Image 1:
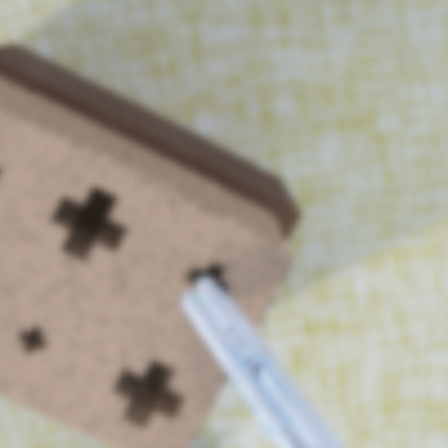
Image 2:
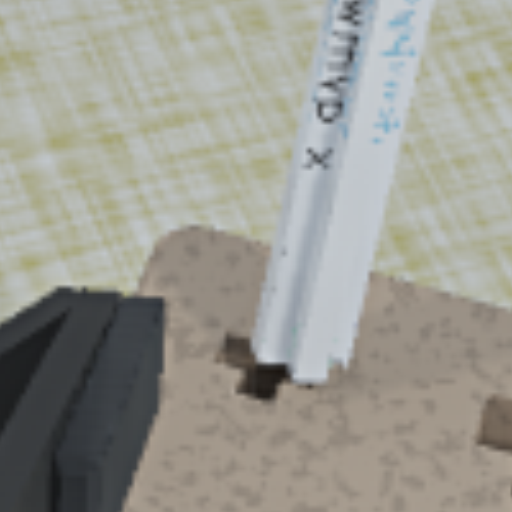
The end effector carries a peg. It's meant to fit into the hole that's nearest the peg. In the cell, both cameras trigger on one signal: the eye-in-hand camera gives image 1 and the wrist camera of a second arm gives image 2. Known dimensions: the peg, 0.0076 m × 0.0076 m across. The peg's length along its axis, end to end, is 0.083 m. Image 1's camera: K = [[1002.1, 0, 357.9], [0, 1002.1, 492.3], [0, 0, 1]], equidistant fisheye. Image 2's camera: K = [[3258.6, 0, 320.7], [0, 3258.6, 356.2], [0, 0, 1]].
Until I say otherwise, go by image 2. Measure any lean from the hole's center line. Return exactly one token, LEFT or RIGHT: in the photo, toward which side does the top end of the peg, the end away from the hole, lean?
RIGHT
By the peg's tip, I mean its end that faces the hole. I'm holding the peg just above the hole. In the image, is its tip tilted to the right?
No
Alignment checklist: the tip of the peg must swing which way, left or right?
right
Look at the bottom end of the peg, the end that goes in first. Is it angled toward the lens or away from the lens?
toward
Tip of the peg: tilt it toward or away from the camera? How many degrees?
Away, 19°
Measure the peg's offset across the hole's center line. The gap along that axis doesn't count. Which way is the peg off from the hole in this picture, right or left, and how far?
Right, 2 mm
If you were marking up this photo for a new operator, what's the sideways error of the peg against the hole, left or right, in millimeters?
Right, 2 mm
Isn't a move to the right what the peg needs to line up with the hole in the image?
No
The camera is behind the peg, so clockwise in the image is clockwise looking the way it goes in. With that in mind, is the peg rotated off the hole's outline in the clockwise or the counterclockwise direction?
It's rotated off in the counterclockwise direction.
